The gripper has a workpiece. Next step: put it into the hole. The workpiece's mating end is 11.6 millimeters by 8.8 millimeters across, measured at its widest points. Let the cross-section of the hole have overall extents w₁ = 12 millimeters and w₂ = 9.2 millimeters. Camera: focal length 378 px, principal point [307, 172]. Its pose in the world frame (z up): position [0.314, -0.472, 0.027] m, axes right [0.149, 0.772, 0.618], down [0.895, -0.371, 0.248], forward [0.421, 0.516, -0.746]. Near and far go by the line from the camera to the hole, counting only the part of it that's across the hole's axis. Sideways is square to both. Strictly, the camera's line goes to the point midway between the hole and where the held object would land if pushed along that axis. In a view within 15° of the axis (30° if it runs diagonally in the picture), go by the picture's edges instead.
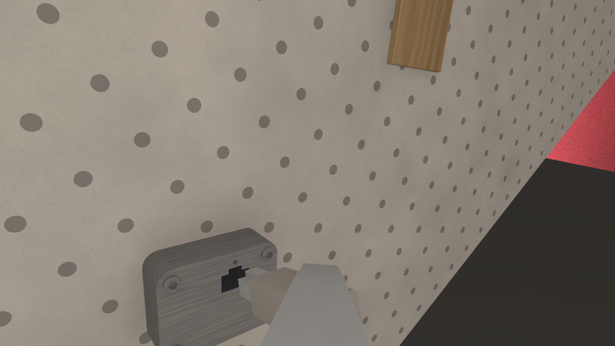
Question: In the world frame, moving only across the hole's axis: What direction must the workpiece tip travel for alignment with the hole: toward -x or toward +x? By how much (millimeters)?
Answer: +x, 5 mm
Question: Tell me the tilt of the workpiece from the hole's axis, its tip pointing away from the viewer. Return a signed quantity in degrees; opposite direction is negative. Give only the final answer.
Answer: 16
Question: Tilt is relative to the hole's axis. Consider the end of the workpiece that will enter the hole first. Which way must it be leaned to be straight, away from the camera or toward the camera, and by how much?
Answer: Toward the camera, 16°
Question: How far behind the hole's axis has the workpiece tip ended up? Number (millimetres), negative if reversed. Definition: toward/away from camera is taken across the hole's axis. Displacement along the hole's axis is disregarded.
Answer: -4
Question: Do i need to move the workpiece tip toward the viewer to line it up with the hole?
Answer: no
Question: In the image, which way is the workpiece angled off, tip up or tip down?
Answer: Tip down
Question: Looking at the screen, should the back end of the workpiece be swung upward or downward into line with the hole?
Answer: downward
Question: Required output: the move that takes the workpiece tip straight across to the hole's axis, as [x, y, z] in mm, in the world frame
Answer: [5.2, -1.9, 0.0]
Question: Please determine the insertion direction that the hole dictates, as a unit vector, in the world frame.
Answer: [0.00, 0.00, -1.00]
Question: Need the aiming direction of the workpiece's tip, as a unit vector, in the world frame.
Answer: [0.30, -0.01, -0.95]
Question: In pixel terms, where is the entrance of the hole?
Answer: [235, 280]
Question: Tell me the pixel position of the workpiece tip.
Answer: [252, 282]
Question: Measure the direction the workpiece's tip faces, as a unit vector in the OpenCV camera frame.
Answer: [-0.56, 0.04, 0.83]
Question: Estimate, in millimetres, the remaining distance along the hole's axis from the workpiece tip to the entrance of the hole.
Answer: 13 mm
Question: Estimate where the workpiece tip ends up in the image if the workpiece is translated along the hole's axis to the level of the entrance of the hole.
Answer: [236, 268]
